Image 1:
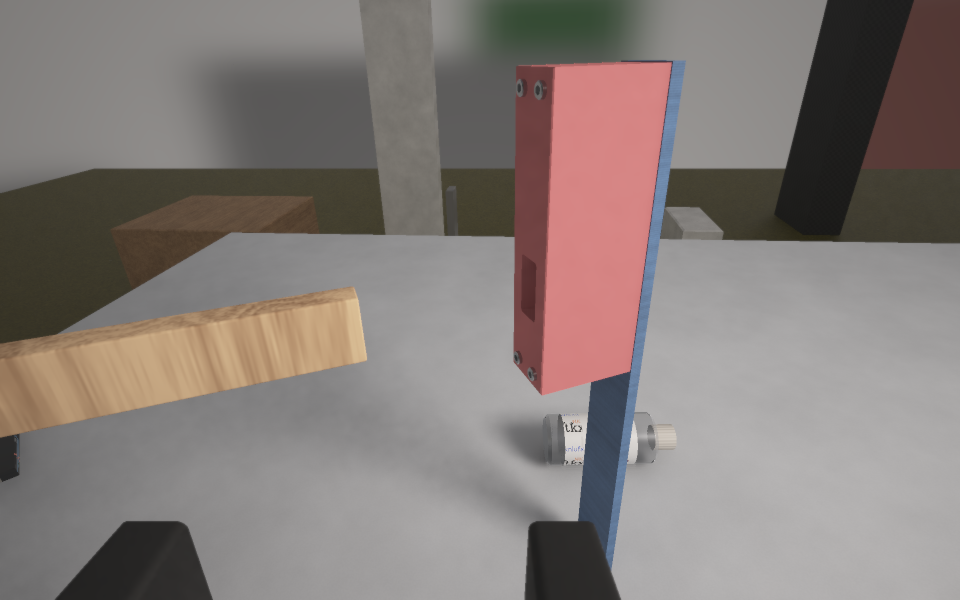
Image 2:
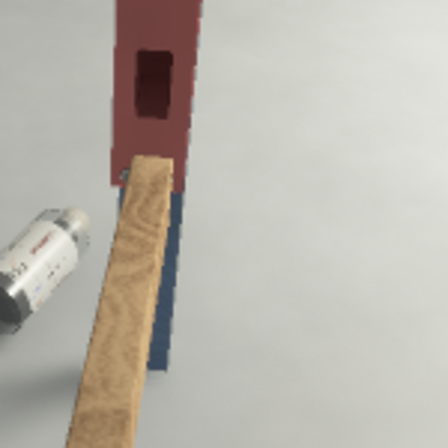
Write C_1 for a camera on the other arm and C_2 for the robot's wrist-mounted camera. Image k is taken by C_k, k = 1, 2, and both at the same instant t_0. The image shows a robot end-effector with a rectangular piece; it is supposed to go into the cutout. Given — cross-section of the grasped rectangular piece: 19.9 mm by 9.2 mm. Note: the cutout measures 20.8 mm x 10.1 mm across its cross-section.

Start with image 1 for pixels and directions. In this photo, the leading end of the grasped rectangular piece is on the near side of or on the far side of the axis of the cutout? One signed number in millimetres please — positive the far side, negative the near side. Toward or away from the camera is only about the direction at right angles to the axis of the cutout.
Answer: -4
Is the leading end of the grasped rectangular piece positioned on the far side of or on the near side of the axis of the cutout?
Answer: near side
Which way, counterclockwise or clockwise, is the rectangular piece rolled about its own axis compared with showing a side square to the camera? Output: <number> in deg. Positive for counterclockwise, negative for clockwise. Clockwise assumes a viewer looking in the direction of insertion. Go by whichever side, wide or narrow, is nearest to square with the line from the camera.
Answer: -28
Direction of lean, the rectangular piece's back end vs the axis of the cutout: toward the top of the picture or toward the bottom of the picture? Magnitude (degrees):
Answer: up, 1°
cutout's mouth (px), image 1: [528, 288]
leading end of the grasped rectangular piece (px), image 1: [360, 323]
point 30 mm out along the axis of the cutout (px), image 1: [439, 305]
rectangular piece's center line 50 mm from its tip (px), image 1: [159, 361]
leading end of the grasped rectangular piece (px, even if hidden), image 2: [150, 192]
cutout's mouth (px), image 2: [152, 85]
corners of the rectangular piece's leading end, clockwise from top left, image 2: [134, 155], [171, 159], [166, 228], [131, 224]
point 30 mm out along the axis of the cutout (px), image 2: [143, 141]
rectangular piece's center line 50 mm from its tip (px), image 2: [121, 344]
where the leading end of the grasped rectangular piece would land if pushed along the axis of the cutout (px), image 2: [166, 82]
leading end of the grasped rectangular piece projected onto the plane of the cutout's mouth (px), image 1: [533, 289]
